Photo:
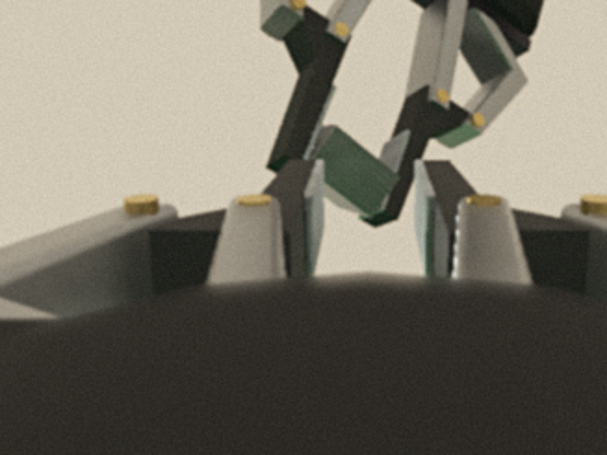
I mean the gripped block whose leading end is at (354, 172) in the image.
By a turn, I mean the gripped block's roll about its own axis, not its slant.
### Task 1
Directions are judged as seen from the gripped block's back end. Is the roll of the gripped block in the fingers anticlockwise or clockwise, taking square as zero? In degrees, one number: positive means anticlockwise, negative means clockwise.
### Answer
8
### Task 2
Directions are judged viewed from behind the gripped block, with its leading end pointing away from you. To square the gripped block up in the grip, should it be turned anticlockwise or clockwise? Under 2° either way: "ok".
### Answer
clockwise
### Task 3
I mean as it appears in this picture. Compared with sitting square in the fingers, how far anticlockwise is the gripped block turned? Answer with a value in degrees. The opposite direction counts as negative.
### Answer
-8
